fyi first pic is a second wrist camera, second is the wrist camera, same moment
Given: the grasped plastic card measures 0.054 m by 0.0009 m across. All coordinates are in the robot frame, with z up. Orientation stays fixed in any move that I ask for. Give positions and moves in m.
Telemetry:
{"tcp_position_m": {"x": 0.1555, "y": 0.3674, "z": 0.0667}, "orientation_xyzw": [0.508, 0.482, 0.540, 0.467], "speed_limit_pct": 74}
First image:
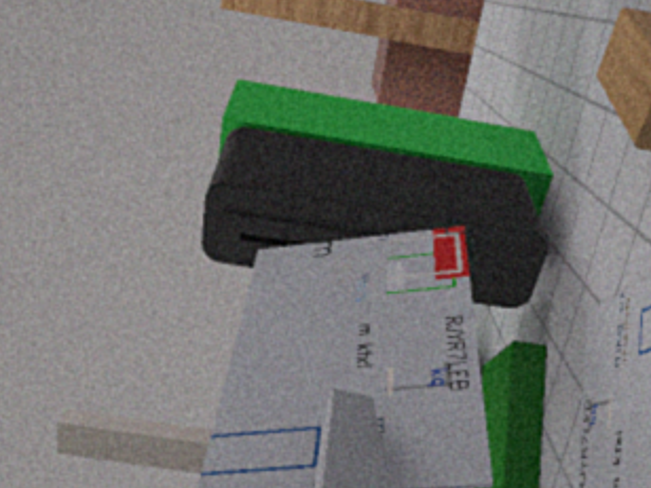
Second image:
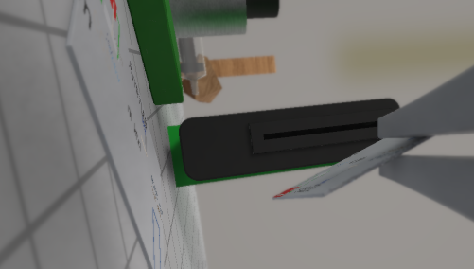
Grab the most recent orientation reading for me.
[0.508, 0.482, 0.540, 0.467]
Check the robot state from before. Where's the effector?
{"x": 0.1555, "y": 0.3674, "z": 0.0667}
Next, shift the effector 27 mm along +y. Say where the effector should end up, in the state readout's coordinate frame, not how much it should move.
{"x": 0.1555, "y": 0.3944, "z": 0.0667}
